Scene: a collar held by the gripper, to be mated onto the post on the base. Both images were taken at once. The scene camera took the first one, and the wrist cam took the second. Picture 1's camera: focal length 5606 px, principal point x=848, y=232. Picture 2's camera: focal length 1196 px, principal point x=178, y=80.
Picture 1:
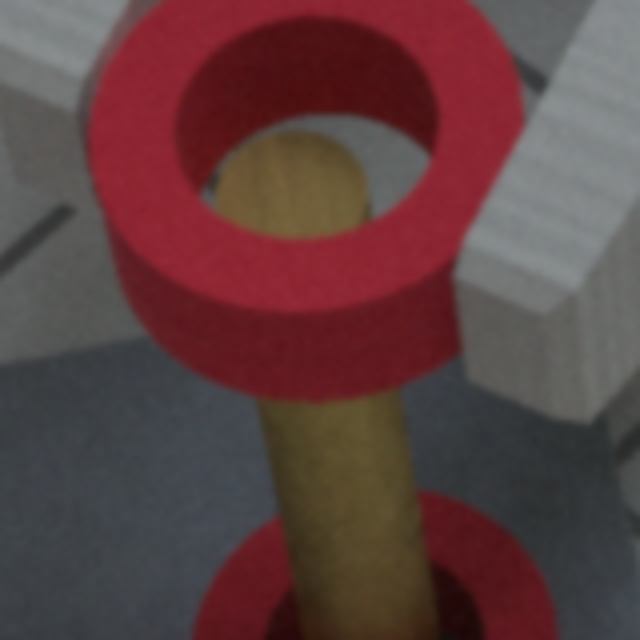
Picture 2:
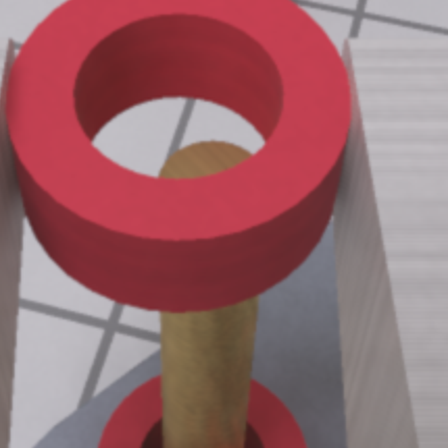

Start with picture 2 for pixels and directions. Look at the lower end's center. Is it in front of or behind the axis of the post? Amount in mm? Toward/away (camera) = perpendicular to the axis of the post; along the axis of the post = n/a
0.9 mm behind
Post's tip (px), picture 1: x=292, y=194
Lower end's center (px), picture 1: x=323, y=223
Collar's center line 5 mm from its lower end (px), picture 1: x=314, y=172
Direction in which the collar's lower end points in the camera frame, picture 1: [0.01, 0.53, 0.85]
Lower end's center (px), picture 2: x=178, y=173
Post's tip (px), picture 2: x=213, y=186
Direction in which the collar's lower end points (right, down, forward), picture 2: [0.00, 0.63, 0.78]
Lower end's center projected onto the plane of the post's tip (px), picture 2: x=178, y=175
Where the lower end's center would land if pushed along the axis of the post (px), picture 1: x=323, y=225
